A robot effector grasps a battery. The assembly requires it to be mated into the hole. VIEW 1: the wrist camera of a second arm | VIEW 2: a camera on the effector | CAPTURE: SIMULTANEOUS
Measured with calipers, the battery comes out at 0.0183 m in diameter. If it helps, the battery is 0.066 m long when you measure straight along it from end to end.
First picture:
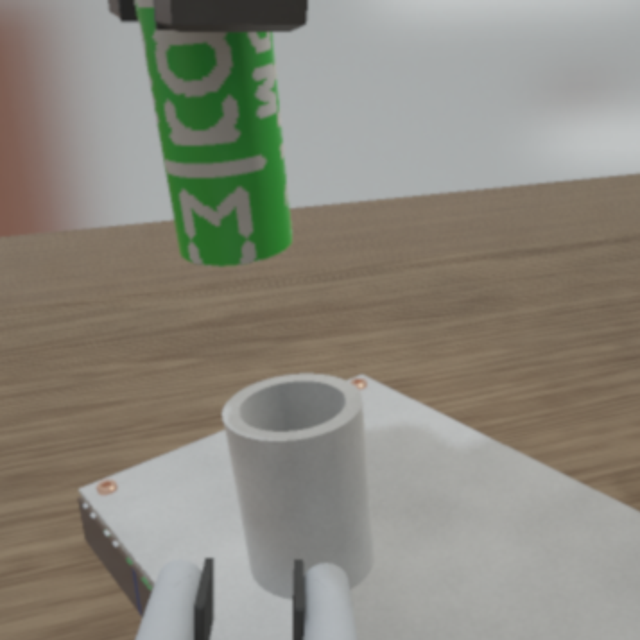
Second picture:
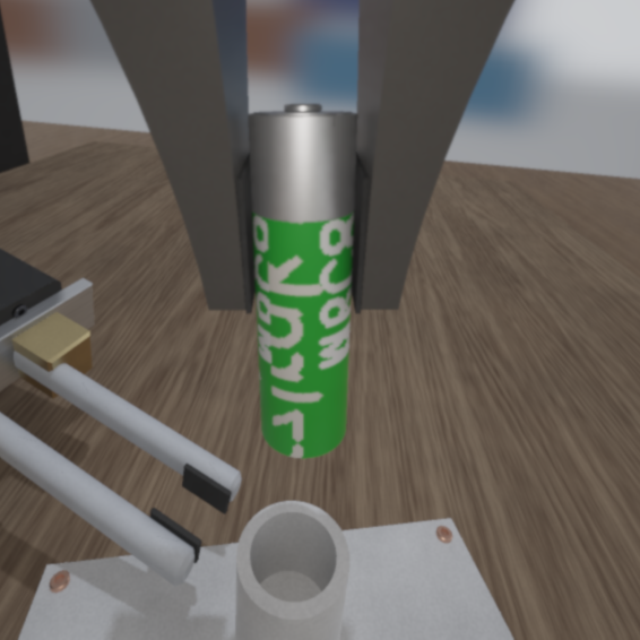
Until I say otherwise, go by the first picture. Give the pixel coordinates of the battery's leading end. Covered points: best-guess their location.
(236, 247)
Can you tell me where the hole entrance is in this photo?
(292, 404)
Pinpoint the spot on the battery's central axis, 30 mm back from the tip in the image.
(208, 42)
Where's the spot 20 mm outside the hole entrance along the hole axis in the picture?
(278, 301)
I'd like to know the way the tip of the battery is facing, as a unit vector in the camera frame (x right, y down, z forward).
[0.09, 0.84, 0.53]
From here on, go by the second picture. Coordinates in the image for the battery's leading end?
(303, 425)
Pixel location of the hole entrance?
(293, 552)
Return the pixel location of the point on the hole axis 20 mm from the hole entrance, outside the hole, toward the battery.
(298, 485)
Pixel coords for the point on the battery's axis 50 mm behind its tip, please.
(303, 199)
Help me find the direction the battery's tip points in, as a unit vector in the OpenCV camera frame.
[0.00, 0.95, 0.32]
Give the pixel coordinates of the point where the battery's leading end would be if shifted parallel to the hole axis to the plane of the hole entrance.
(295, 527)
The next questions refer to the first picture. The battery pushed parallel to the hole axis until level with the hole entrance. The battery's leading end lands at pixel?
(261, 413)
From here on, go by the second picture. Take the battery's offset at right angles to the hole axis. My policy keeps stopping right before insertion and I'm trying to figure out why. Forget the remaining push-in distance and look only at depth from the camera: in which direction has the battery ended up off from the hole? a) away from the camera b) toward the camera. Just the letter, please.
a
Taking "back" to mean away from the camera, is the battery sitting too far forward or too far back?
too far back
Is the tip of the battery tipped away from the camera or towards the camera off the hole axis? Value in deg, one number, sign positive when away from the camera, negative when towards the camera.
0
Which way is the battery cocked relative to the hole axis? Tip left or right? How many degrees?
right, 4°
